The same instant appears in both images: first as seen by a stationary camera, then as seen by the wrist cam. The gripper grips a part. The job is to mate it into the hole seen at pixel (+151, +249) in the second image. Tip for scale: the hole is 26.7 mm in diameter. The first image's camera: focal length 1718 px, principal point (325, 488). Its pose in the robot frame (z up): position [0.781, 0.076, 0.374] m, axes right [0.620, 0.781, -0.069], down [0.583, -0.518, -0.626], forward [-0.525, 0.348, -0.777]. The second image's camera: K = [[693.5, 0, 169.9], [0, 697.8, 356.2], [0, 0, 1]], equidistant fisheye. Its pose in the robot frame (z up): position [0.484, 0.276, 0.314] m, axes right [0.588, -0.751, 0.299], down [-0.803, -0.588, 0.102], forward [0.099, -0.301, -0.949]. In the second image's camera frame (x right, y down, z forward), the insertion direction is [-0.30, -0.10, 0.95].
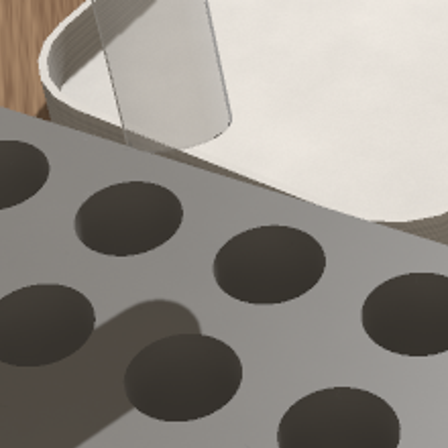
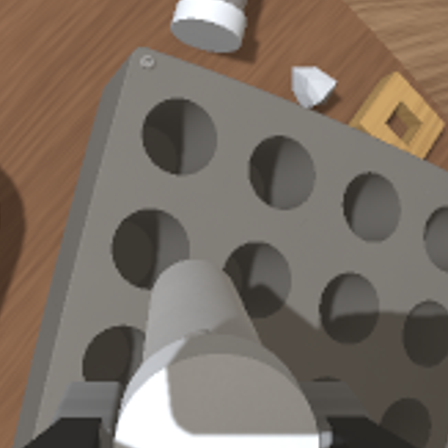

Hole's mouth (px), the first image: (269, 264)
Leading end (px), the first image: (179, 133)
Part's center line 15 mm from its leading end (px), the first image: (164, 67)
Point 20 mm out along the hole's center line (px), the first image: (260, 199)
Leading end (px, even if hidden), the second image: (193, 301)
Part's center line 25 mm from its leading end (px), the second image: (197, 323)
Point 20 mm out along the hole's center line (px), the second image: (169, 246)
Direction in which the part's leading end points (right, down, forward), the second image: [0.00, -0.28, 0.96]
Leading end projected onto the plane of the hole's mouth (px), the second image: (155, 298)
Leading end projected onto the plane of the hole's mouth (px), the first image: (201, 260)
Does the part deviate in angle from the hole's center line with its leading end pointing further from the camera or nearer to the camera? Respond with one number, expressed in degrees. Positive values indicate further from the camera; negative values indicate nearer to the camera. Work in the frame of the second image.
18
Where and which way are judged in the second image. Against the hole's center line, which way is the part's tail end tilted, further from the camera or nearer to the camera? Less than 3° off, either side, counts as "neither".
Nearer
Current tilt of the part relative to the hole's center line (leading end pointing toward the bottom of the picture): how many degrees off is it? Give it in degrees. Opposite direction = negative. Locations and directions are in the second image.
-10
